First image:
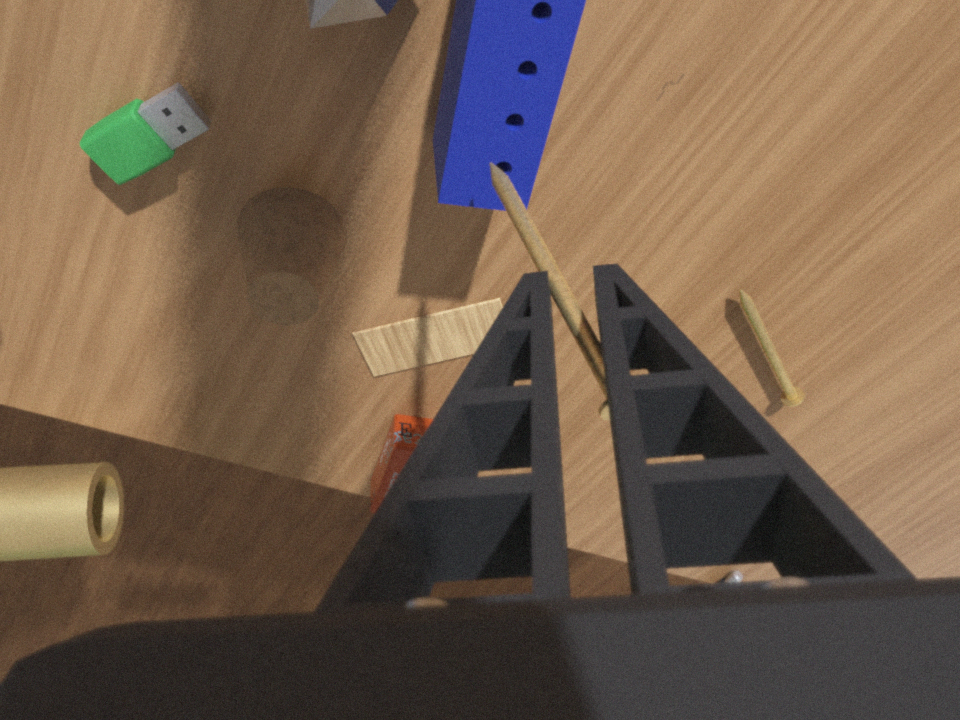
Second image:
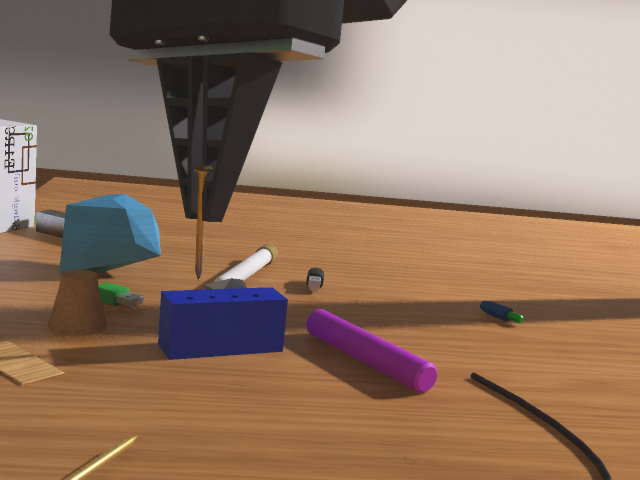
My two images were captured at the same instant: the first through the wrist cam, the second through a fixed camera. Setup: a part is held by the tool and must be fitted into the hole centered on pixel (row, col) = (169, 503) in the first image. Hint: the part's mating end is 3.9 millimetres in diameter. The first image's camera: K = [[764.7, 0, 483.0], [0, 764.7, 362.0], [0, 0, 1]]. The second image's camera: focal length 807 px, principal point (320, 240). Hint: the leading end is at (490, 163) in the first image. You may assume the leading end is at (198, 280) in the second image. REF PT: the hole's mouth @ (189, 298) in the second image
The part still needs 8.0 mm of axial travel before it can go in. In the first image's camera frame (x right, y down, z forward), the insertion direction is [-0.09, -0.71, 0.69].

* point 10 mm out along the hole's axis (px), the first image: (507, 193)
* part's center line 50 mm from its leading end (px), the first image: (584, 335)
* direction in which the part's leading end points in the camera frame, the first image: [-0.35, -0.79, 0.51]
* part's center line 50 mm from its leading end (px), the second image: (201, 197)
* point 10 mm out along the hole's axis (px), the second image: (190, 279)
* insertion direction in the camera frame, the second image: [-0.10, 0.97, 0.22]
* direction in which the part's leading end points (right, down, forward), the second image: [-0.11, 0.85, 0.52]
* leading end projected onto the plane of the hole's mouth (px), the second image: (197, 294)
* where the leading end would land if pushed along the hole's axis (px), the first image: (487, 144)

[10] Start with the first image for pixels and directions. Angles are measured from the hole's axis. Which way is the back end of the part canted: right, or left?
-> It's canted right.

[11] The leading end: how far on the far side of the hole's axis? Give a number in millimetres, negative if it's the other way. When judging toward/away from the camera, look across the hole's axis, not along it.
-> -7

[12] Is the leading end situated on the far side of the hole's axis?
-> no

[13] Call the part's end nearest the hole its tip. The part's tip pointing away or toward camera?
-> toward

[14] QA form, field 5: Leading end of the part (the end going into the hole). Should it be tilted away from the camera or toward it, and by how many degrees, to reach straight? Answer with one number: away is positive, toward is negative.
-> 13°

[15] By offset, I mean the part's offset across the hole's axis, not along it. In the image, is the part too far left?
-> Yes

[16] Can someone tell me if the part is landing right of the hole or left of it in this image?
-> It's landing left of it.
